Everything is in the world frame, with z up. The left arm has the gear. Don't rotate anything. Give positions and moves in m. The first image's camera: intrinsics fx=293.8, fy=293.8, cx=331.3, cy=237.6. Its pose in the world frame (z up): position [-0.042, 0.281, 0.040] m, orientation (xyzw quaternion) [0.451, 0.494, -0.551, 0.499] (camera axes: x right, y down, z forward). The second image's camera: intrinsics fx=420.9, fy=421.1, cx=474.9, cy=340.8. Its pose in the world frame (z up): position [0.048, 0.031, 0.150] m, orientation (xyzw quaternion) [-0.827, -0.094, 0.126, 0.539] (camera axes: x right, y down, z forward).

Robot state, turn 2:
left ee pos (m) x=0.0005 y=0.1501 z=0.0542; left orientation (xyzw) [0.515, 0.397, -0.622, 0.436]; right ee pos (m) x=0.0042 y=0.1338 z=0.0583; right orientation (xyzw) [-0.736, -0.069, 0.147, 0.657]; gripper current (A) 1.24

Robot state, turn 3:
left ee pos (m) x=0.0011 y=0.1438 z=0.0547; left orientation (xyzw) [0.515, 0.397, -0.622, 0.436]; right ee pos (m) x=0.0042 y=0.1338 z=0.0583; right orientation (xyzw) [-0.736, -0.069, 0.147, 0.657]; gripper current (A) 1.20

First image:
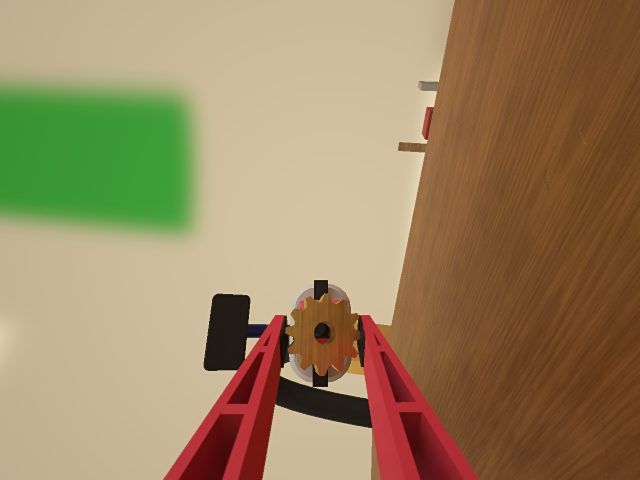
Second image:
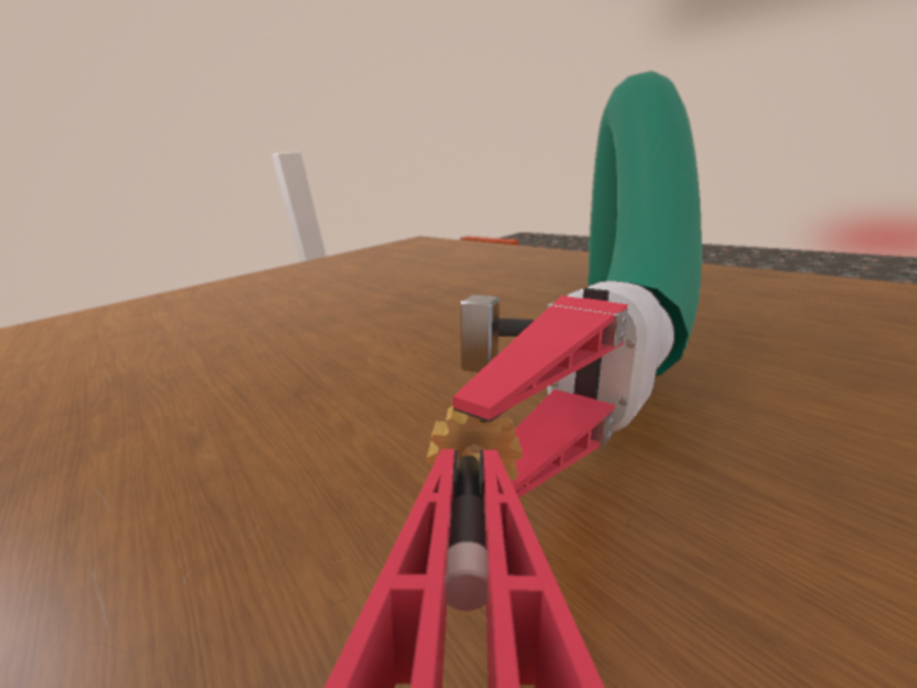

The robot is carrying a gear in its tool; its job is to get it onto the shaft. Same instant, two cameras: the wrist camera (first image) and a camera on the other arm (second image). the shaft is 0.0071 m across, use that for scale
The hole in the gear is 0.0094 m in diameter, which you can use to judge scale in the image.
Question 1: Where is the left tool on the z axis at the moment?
0.0547

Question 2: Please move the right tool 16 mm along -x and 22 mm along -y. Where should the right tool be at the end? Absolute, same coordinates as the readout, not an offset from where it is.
x=-0.0118 y=0.1118 z=0.0583

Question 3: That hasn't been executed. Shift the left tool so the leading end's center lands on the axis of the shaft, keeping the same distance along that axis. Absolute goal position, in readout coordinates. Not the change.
x=-0.0008 y=0.1433 z=0.0561
